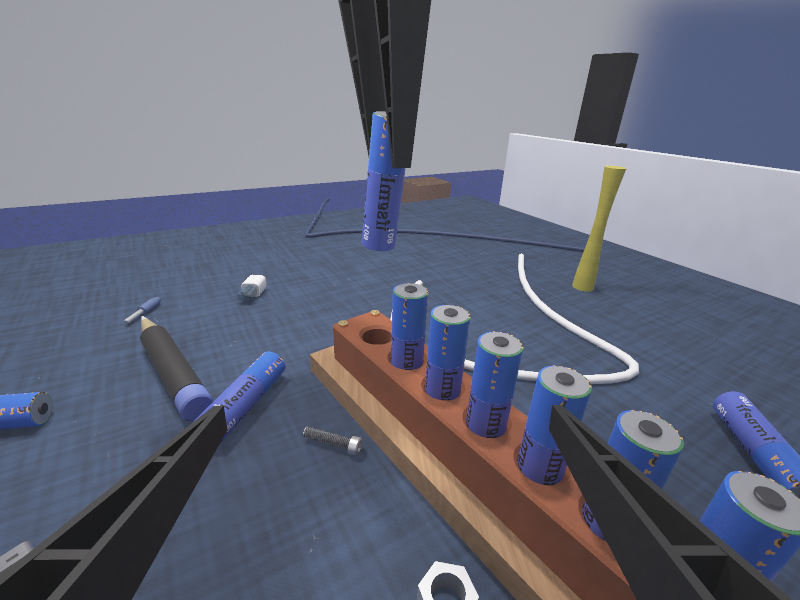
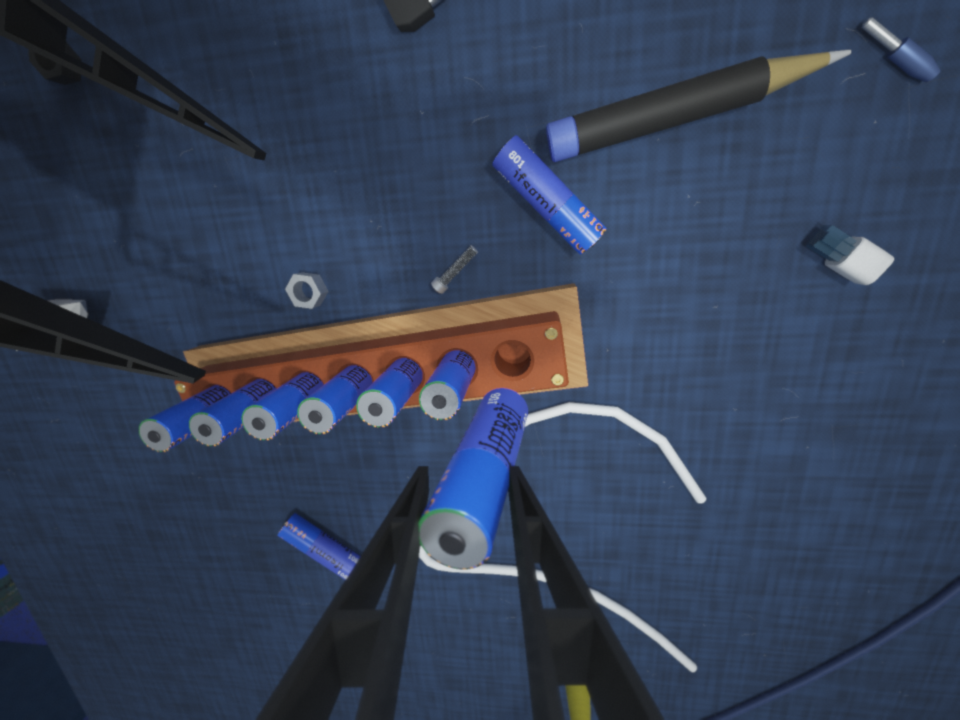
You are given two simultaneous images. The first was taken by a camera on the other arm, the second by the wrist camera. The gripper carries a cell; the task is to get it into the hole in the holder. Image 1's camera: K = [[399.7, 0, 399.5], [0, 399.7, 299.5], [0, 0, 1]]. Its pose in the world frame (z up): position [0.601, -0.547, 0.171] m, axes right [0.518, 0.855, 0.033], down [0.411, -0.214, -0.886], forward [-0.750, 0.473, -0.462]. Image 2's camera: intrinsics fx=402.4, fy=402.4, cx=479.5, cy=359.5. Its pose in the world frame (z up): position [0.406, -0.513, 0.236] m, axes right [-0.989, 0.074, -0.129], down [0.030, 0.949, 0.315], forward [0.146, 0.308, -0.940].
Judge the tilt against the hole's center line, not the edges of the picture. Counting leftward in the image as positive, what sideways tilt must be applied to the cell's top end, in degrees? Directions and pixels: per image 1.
5°
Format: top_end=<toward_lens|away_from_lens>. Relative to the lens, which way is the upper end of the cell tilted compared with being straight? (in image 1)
top_end=toward_lens
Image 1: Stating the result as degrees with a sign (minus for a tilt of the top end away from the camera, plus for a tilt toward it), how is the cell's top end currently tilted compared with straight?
+5°
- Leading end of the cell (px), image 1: (378, 244)
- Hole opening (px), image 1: (377, 334)
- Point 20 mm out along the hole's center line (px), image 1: (377, 305)
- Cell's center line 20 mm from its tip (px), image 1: (382, 209)
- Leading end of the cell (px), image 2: (504, 409)
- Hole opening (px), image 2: (512, 360)
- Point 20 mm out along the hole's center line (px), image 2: (510, 374)
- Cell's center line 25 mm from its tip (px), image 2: (489, 446)
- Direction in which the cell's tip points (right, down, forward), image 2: [0.24, -0.36, 0.90]
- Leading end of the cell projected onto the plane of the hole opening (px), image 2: (512, 361)
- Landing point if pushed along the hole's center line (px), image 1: (377, 334)
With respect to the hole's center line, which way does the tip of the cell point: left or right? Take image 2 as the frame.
Right
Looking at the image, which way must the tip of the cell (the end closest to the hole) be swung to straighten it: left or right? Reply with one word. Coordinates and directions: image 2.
left
